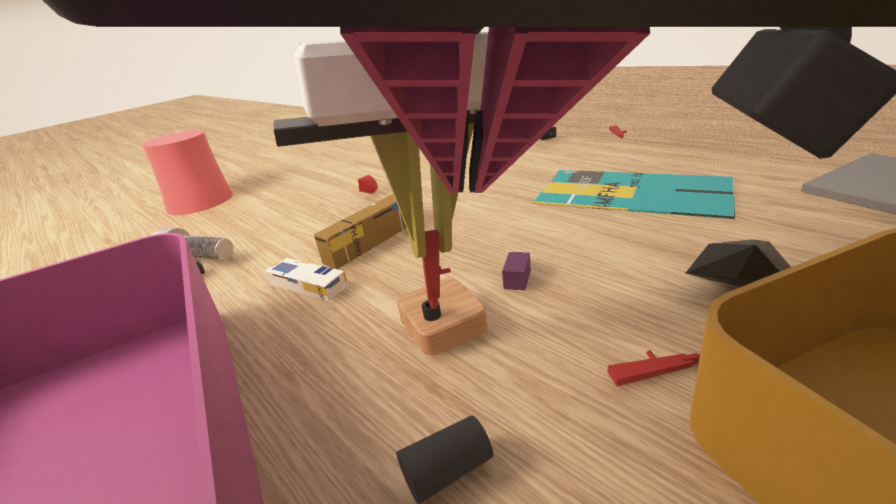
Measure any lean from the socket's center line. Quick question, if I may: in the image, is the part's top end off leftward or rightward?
It is off 5° rightward.
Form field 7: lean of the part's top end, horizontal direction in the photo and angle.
Right, 5°
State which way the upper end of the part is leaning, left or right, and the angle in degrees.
Right, 5 degrees
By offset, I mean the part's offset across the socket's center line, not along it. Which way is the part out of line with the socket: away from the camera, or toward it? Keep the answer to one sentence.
It is out of line toward the camera.
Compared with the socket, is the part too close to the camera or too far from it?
Too close
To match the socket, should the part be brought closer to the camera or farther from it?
Farther
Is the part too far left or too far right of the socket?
right
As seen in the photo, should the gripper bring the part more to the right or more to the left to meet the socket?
It should bring it more to the left.
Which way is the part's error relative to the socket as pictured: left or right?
Right
